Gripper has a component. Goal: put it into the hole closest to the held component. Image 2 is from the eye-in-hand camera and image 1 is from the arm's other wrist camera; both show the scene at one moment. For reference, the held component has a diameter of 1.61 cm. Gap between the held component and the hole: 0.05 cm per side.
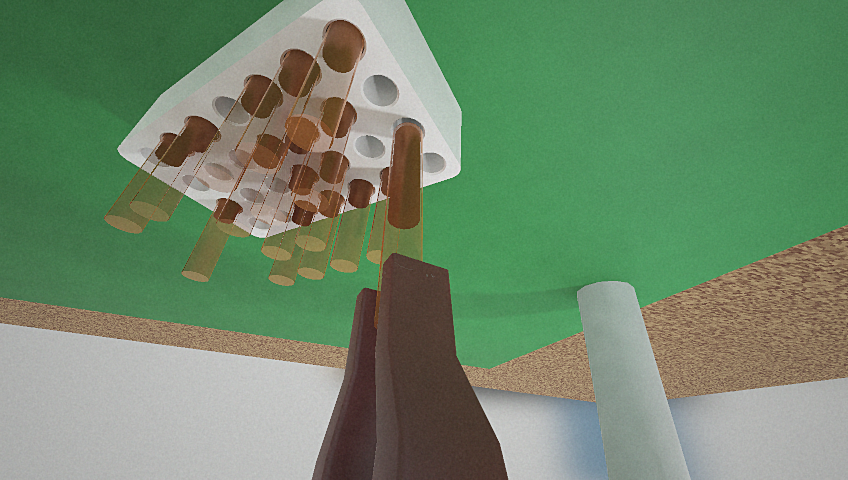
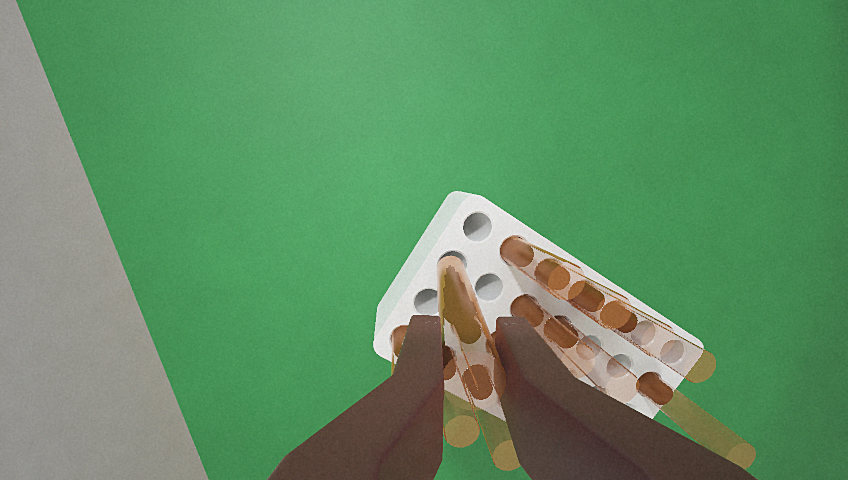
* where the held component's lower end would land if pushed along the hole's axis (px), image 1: (408, 128)
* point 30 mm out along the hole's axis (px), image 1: (402, 172)
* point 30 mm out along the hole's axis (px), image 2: (463, 281)

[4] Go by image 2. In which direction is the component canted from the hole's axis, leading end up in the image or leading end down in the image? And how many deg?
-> 1° down

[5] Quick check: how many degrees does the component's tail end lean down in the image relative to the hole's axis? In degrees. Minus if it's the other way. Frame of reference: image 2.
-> -1
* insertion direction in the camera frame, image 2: [-0.10, -0.18, 0.98]
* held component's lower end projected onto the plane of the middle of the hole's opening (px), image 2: (448, 266)
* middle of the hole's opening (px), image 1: (407, 132)
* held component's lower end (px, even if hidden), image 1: (408, 134)
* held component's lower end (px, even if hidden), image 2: (450, 269)

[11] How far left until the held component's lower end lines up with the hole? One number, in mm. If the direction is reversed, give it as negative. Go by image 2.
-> -2.4

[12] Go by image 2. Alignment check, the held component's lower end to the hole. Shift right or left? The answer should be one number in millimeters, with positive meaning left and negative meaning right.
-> -2.4
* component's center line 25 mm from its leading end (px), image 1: (406, 164)
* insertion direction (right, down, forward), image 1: [0.07, -0.84, 0.54]
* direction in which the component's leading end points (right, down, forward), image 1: [0.00, -0.78, 0.62]
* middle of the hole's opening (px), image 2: (452, 265)
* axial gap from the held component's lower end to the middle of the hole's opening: 5.0 mm

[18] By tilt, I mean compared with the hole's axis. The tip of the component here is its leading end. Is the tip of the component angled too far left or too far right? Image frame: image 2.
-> Too far right

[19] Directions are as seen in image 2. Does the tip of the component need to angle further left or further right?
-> Further left

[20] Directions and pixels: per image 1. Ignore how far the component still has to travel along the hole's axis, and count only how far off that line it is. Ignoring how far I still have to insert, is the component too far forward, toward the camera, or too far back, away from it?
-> It's too far forward.

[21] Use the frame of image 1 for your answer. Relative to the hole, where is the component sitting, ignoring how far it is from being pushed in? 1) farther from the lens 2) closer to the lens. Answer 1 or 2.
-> 2
